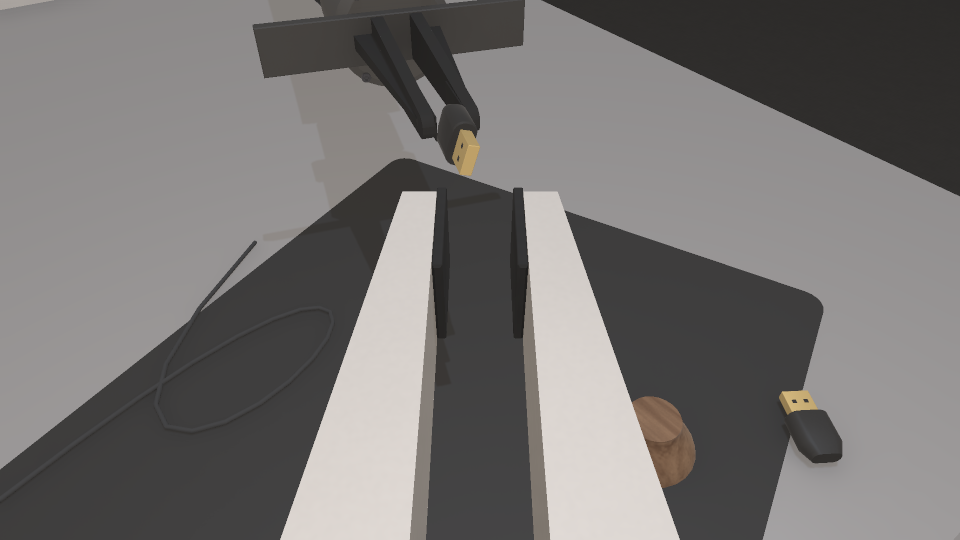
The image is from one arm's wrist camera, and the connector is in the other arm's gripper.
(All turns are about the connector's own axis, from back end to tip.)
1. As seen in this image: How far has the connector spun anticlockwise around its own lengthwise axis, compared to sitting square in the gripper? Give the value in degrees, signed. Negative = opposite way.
-16.8
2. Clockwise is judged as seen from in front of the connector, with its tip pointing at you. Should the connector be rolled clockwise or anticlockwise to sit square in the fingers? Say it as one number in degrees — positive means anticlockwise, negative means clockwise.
16.8
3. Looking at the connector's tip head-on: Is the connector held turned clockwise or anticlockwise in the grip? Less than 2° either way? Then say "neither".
Clockwise
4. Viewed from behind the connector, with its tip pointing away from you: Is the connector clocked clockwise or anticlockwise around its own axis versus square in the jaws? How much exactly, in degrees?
Anticlockwise, 16.8°
